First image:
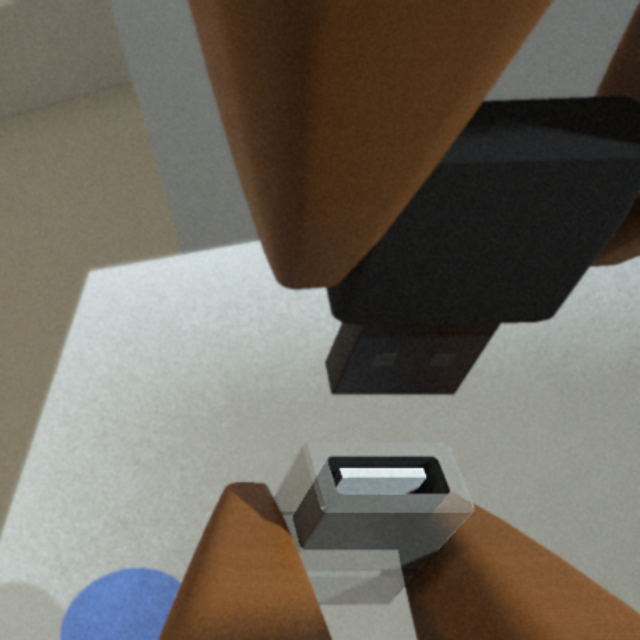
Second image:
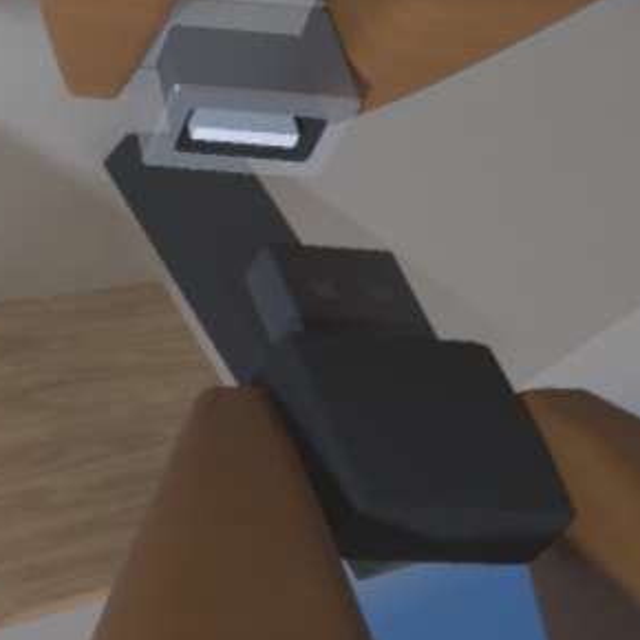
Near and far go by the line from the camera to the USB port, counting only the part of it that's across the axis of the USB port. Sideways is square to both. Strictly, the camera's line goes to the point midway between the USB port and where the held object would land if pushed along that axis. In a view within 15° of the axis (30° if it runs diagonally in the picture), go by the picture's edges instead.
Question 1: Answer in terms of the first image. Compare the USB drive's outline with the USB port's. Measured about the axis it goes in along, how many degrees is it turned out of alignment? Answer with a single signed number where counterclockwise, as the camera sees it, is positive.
-4 degrees
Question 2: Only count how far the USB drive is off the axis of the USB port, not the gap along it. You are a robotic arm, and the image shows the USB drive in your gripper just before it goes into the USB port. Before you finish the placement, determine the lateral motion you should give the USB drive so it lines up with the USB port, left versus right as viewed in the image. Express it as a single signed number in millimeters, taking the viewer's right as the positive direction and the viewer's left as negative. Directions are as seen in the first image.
+5 mm
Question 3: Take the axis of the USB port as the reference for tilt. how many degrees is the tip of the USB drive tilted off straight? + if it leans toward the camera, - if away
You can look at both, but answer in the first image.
-6°
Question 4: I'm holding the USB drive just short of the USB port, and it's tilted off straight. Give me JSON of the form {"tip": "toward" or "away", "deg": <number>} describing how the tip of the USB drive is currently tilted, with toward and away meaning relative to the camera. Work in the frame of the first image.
{"tip": "away", "deg": 6}
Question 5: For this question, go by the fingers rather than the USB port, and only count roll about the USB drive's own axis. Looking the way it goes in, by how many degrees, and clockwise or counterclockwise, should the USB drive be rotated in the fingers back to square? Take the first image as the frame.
It should be rotated 10° counterclockwise back to square.
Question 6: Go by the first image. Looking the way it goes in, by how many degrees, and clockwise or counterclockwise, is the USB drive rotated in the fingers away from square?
It's rotated 10° clockwise away from square.
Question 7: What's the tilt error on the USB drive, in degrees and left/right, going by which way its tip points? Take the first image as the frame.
2° right
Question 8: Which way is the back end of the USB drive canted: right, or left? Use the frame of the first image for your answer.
It's canted left.
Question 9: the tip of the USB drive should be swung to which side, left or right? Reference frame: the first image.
left
